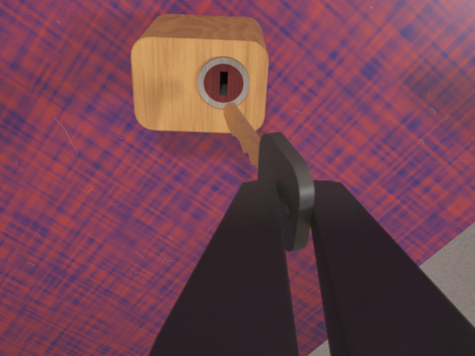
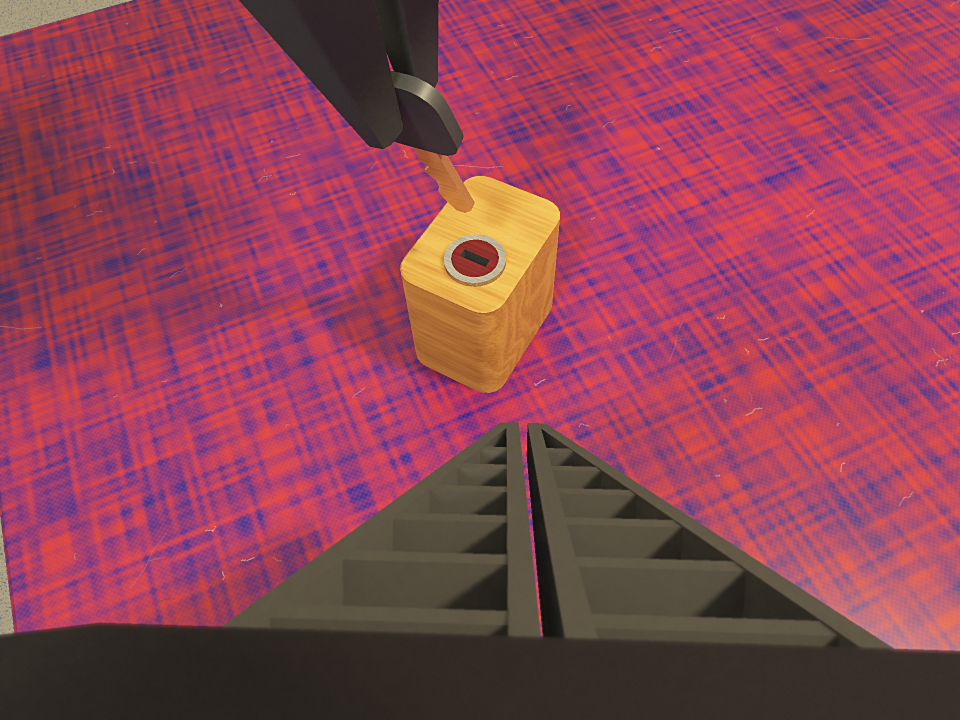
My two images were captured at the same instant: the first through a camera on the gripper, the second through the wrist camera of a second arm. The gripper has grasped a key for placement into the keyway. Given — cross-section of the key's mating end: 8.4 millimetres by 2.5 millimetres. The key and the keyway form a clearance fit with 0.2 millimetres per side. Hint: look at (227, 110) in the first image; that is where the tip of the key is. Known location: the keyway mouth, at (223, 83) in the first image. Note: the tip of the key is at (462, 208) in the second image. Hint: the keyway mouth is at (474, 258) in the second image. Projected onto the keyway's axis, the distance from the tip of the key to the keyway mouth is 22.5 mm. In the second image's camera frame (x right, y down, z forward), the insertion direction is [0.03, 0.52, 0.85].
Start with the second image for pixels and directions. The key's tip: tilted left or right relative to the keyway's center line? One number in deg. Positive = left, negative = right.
-15
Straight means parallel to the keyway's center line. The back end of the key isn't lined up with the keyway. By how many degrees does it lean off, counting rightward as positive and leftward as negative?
-15°
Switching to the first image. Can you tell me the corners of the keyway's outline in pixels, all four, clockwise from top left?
(219, 71), (228, 71), (227, 95), (219, 95)
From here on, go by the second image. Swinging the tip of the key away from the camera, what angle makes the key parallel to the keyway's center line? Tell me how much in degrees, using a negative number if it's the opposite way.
-13
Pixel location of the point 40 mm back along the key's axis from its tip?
(411, 124)
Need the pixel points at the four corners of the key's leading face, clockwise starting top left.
(460, 203), (468, 205), (465, 213), (457, 210)
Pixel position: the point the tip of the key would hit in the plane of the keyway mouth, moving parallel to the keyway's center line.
(466, 259)
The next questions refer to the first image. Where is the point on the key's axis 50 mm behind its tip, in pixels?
(290, 203)
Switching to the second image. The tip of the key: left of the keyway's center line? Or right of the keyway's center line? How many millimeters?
left, 3 mm
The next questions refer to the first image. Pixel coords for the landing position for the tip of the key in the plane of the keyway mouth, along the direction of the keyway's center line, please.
(228, 89)
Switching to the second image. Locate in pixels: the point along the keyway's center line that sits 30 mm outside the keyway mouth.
(471, 186)
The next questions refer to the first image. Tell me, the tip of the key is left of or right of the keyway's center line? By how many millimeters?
right, 2 mm
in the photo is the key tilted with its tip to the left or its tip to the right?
left
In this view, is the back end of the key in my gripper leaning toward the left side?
No
